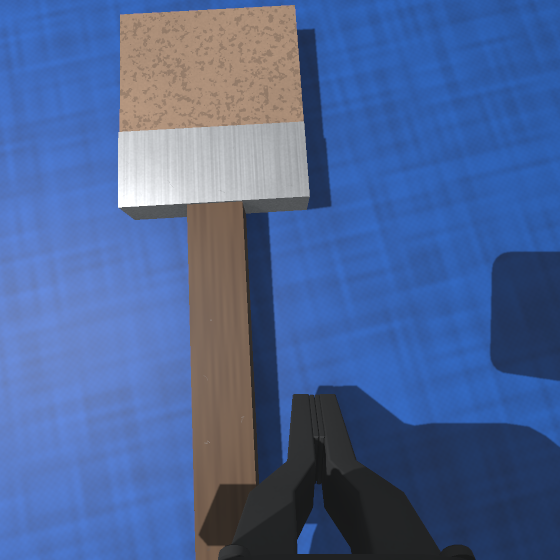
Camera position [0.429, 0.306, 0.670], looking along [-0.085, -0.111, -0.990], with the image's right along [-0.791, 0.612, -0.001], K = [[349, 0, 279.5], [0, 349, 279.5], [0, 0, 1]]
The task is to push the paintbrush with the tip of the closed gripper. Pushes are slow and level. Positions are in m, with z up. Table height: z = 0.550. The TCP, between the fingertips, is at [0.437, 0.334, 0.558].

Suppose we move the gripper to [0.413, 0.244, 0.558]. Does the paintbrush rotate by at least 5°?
No

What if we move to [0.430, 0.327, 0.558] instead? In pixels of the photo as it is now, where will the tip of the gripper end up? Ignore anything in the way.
[318, 385]

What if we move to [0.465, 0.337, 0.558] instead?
[246, 486]

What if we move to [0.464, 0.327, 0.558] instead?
[230, 453]
